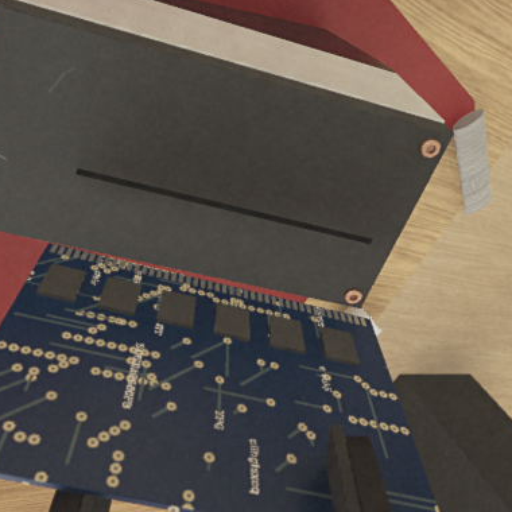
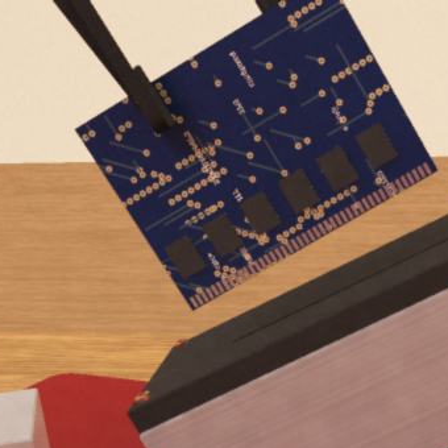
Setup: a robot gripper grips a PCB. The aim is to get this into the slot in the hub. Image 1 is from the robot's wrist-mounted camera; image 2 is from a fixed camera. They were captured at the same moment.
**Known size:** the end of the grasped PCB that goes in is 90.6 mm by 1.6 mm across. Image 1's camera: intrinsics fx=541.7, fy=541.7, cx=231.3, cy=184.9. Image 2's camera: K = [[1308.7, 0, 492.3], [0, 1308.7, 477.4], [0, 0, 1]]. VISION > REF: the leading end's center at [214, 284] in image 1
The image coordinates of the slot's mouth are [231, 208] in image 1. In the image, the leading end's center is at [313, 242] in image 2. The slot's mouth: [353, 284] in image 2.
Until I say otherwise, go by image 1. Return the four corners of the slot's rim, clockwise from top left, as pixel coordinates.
[83, 169], [367, 237], [365, 243], [82, 175]

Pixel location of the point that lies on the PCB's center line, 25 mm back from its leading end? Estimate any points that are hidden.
[211, 347]

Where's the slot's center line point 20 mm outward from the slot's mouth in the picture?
[234, 247]

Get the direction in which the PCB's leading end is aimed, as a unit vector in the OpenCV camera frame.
[0.00, -0.42, 0.91]

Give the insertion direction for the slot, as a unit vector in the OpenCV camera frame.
[-0.04, -0.48, 0.88]

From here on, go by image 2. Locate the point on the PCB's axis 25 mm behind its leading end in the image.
[270, 171]

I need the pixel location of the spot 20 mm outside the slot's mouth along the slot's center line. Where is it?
[323, 230]

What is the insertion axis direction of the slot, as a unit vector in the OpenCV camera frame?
[0.43, 0.82, 0.37]

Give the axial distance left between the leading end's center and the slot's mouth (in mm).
20.2

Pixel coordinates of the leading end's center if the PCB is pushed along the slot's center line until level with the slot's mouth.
[343, 298]

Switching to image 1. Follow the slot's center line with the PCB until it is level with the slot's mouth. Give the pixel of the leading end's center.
[213, 241]

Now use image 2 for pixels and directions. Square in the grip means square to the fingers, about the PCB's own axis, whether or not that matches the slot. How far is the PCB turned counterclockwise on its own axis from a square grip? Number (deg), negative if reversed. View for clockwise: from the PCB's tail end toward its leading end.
-16

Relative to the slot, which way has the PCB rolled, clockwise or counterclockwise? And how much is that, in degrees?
1° counterclockwise

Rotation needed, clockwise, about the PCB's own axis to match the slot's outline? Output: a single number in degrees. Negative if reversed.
1

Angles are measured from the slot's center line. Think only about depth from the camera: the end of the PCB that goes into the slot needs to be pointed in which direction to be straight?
Away from the camera

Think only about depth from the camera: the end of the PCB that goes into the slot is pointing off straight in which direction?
Toward the camera

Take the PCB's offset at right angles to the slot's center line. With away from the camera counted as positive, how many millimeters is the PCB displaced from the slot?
-12.2 mm

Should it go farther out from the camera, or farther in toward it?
Farther out from the camera, 12.2 mm.

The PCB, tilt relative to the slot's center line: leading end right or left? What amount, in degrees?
3° right

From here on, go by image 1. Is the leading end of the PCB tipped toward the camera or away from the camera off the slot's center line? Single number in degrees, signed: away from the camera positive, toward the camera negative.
4

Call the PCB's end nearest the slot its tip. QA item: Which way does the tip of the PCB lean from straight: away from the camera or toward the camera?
The tip leans 4° away from the camera.
